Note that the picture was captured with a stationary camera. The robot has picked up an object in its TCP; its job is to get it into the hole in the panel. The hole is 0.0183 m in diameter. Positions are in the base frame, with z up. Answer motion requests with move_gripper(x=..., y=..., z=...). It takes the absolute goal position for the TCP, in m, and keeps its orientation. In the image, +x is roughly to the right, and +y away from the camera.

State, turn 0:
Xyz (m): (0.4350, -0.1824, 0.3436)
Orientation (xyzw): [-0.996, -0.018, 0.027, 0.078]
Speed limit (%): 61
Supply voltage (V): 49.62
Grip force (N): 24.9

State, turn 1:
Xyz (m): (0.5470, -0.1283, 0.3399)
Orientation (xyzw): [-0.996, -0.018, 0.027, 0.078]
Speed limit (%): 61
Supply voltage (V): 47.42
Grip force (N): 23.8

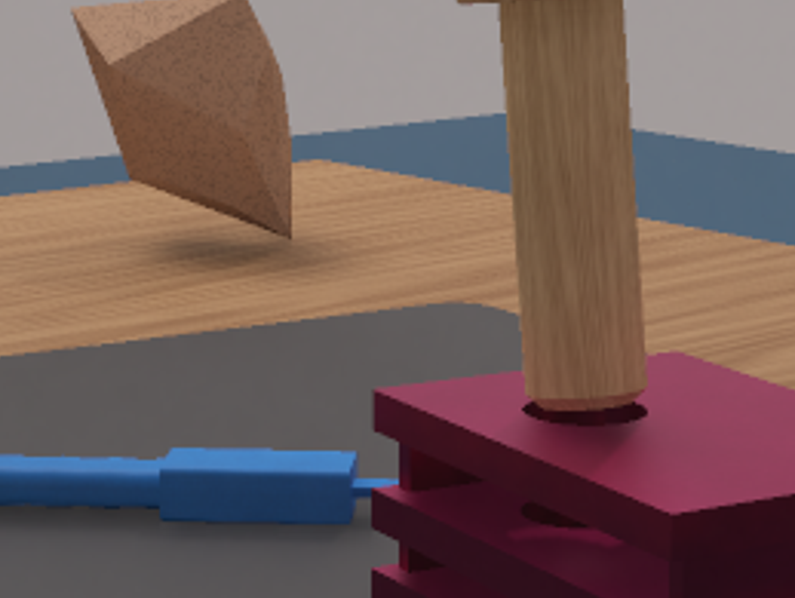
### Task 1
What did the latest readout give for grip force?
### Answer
23.8 N
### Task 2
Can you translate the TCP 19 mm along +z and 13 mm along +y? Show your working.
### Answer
Now at (0.5470, -0.1283, 0.3399)
Move by (0.0000, 0.0130, 0.0190)
x: 0.5470 + 0.0000 = 0.5470
y: -0.1283 + 0.0130 = -0.1153
z: 0.3399 + 0.0190 = 0.3589
Answer: move_gripper(x=0.5470, y=-0.1153, z=0.3589)
